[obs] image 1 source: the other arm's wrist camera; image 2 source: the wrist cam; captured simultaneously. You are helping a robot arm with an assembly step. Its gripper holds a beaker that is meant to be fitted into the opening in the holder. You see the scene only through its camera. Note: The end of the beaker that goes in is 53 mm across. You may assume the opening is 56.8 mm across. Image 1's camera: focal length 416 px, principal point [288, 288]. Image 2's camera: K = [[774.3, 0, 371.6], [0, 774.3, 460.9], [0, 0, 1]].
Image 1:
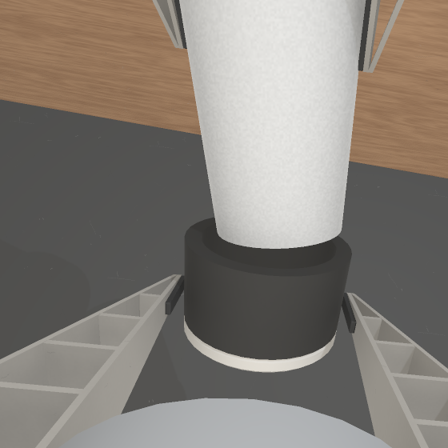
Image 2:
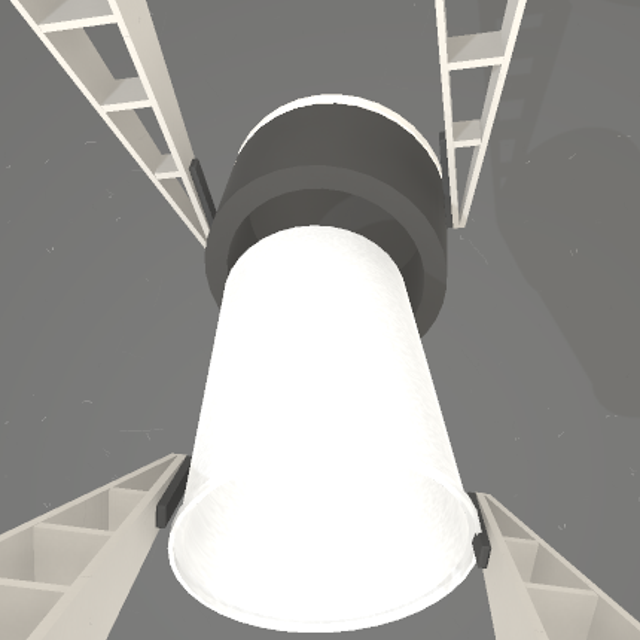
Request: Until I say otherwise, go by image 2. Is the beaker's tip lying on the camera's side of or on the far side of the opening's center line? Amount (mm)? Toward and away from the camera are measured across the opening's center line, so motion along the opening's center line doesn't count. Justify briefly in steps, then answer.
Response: Image 2: tip at [316, 306], opening at [325, 280]
Image 1: tip at [279, 227], opening at [269, 240]
Let g be the gap along the axis, d the offset away from image 2's camera, and s the offset to the right in image 2
s ≈ -1.4 mm
In image 2 it looks 7.8 mm out along the axis: 0.59 g + 0.81 d = 7.8
In image 1 it looks 5.7 mm out along the axis: 0.94 g + 0.33 d + 0.12 s = 5.7
Solving: g = 3.8 mm, d = 6.8 mm
So: Far side, 6.8 mm

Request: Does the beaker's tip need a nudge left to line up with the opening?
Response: No
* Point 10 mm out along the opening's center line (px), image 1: [272, 217]
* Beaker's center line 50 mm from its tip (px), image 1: [276, 100]
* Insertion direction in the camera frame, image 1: [-0.12, 0.89, 0.45]
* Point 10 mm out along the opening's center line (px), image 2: [321, 301]
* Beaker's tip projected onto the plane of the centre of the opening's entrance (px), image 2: [317, 298]
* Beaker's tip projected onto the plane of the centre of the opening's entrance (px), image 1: [278, 236]

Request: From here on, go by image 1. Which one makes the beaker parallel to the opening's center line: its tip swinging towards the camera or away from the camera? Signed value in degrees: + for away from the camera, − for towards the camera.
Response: 2

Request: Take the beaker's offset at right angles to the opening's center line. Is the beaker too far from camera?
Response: Yes
